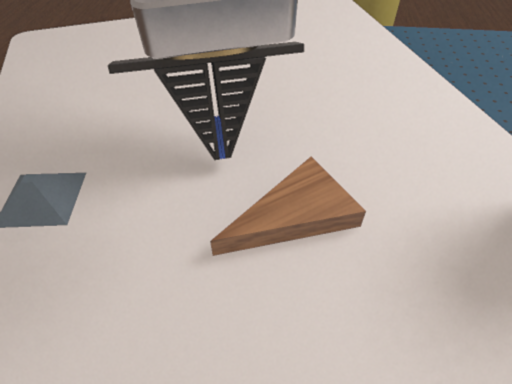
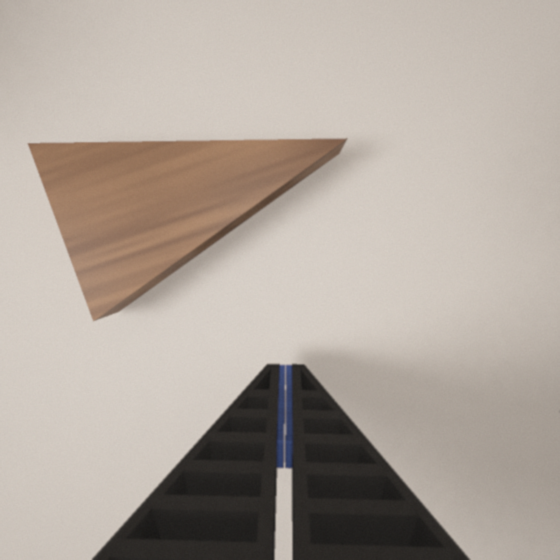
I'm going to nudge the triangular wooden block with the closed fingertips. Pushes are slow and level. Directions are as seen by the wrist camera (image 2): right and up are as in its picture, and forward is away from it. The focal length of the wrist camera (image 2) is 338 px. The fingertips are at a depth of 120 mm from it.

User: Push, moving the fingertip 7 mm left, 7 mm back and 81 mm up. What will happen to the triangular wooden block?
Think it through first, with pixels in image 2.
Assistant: The push goes from [285, 376] to [265, 141].
In image 2, it goes mostly up.
The center of mass is at [163, 206].
The push's line passes right of the center of mass.
Pushing up, right of the center of mass, turns it counterclockwise.
Answer: It slides, and turns counterclockwise by about 25° (seen from above).
